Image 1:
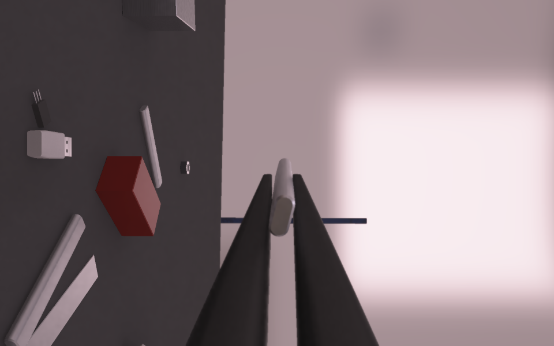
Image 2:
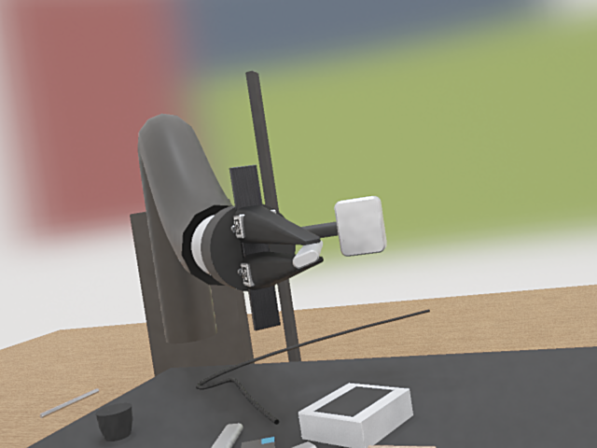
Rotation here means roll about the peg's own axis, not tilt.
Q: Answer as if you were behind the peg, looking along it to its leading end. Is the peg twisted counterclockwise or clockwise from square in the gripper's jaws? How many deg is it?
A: 14° clockwise
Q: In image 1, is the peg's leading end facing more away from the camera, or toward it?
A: away
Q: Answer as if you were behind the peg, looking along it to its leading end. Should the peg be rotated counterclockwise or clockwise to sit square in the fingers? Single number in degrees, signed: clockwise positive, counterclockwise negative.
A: -14
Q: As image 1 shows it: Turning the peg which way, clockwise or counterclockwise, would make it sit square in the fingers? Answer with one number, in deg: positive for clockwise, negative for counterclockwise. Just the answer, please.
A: -14
